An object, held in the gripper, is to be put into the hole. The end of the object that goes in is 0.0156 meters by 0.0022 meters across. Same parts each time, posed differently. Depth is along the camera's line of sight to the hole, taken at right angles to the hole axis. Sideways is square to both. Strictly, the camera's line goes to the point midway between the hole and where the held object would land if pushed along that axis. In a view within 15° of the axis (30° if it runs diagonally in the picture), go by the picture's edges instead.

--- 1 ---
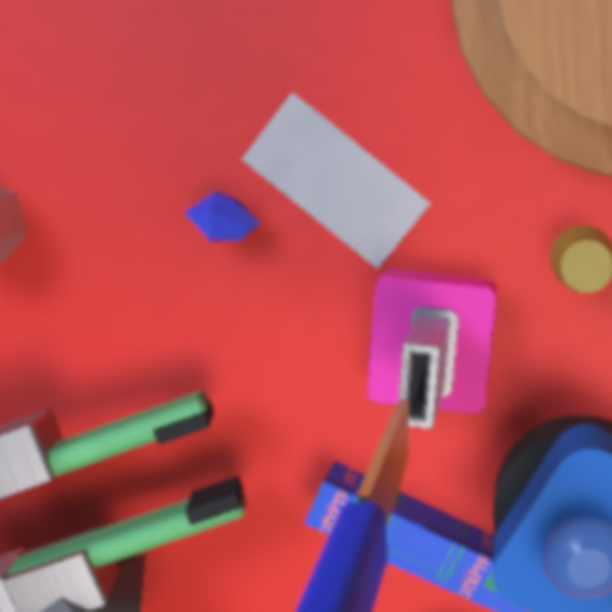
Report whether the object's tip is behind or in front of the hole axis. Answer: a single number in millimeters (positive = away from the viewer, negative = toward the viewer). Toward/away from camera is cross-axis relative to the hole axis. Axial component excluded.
2.3
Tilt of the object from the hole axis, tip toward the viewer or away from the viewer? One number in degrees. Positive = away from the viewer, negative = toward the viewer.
-1
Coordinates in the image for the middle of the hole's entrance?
[417, 386]

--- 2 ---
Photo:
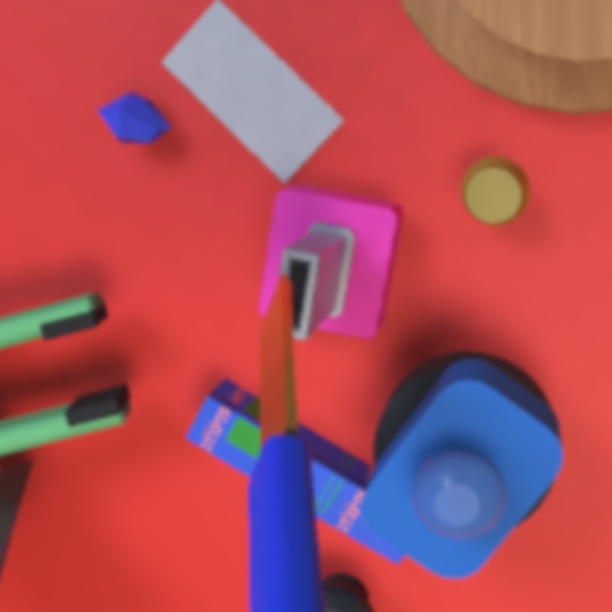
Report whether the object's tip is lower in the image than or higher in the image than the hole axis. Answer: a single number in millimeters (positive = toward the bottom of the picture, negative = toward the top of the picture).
-4.8
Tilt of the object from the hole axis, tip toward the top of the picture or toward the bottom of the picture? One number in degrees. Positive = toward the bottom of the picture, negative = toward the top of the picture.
-17
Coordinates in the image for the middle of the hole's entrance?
[294, 295]

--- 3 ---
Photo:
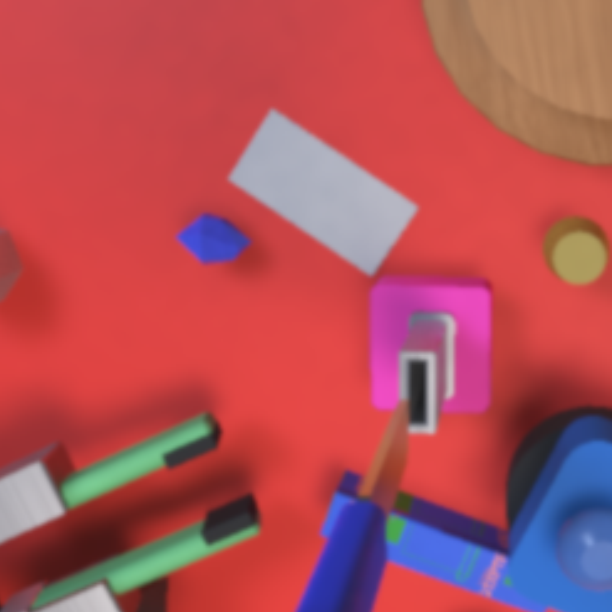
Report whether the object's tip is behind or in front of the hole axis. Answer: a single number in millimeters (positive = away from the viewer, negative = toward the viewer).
0.0
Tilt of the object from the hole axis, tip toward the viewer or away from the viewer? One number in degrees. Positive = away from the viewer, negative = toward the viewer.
0
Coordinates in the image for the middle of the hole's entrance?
[417, 393]

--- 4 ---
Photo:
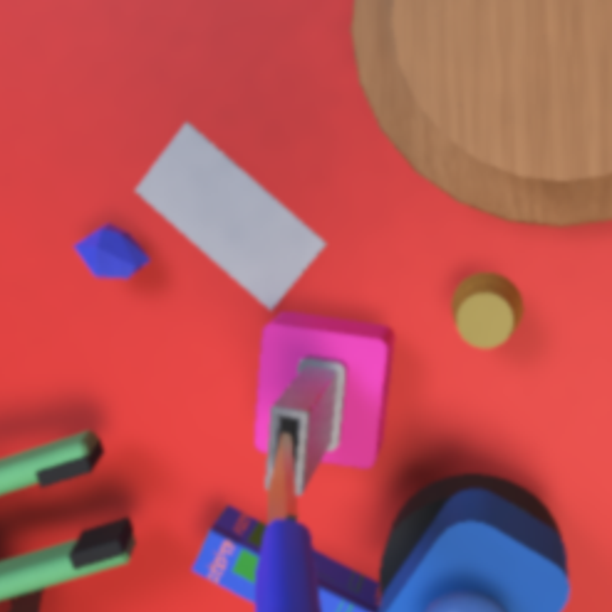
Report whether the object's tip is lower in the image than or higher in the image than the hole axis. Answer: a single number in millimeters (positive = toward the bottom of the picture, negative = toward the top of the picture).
-1.0
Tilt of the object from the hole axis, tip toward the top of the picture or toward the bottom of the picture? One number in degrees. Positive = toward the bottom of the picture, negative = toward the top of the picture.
4
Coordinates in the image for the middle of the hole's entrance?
[286, 452]

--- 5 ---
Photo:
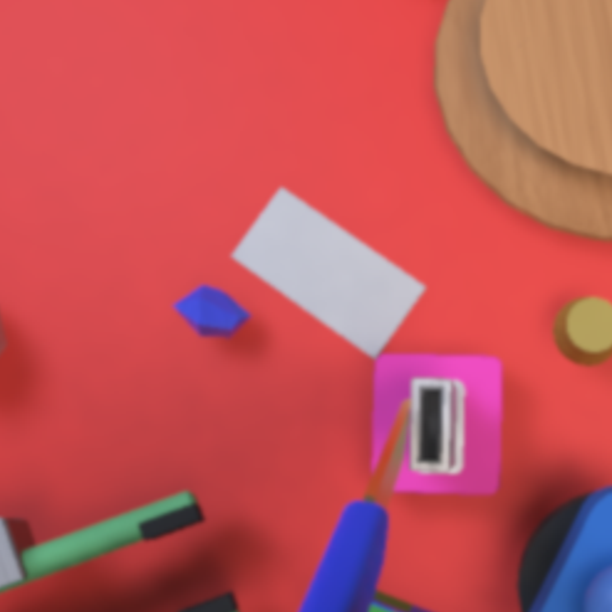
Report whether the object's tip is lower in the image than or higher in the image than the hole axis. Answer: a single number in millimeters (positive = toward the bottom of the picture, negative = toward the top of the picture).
-0.6
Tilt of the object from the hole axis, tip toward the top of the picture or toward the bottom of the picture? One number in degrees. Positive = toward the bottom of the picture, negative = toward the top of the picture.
-19
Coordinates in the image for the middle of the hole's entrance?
[430, 424]

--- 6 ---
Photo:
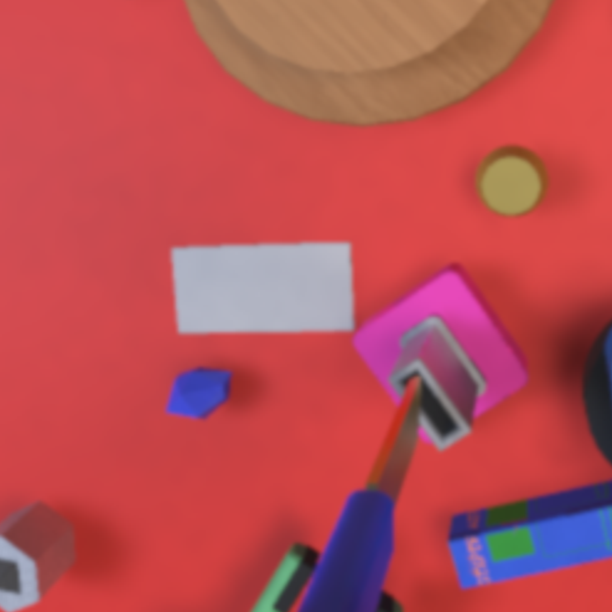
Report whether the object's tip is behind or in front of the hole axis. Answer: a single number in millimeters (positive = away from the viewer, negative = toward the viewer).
-2.0
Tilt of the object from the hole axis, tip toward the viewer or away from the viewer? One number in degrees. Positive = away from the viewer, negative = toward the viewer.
-3
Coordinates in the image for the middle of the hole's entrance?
[429, 405]

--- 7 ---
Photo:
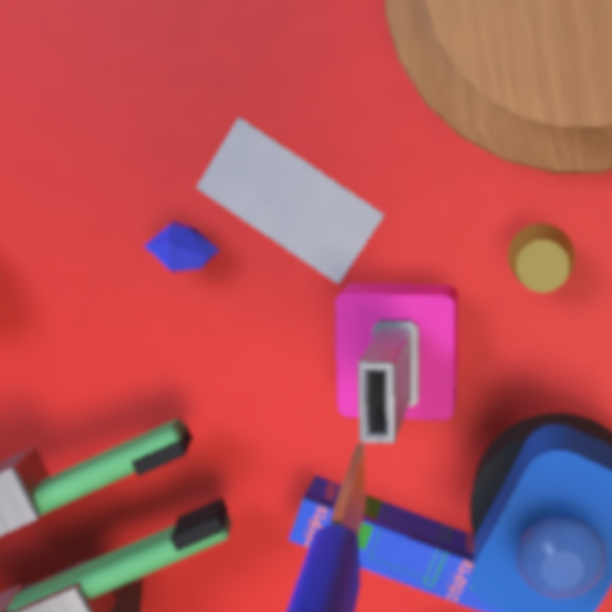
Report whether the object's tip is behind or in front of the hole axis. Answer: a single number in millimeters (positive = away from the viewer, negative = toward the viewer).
7.7
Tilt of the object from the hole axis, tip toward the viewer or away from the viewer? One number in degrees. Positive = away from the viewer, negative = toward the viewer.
8
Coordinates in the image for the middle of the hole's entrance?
[376, 403]

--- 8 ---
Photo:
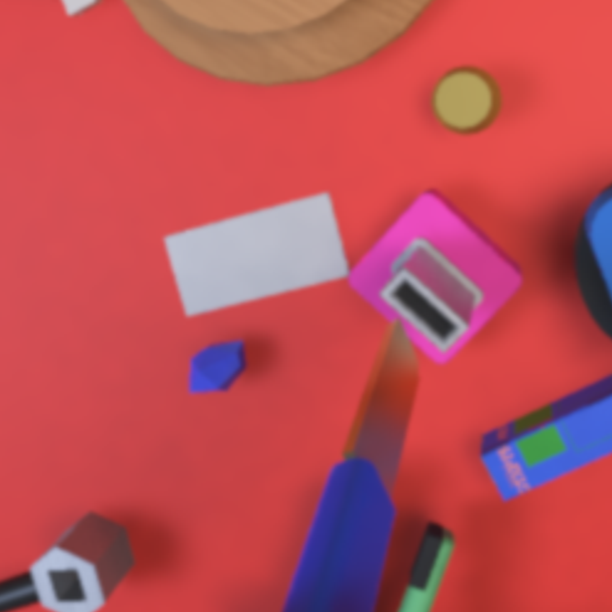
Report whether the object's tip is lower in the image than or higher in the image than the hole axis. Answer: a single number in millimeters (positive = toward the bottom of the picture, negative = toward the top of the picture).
2.7
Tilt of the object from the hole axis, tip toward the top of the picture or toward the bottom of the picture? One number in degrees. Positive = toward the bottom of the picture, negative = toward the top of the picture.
-10
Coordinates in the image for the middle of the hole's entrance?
[424, 310]
